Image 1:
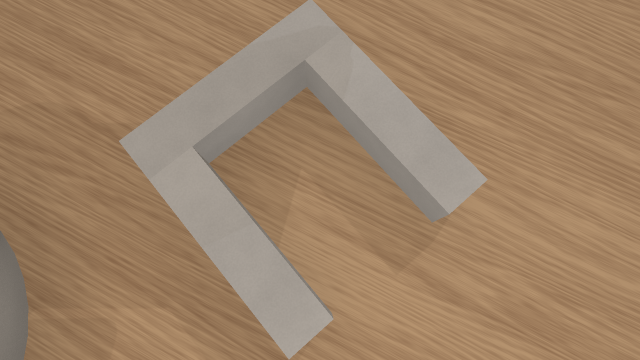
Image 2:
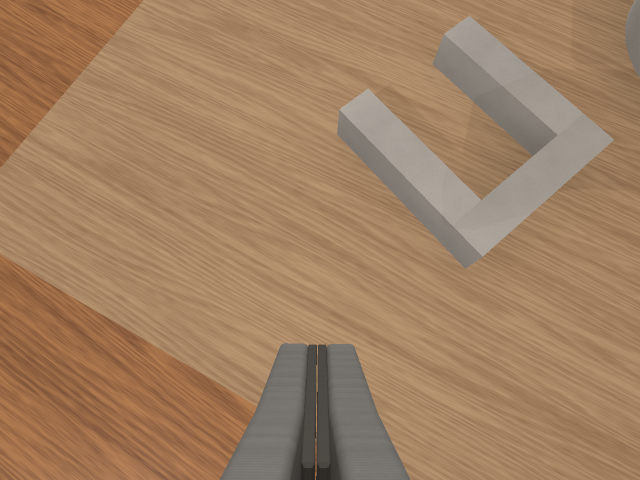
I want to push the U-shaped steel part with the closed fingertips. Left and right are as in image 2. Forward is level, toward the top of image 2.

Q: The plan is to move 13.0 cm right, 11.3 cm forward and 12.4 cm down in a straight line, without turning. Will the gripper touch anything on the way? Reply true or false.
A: true
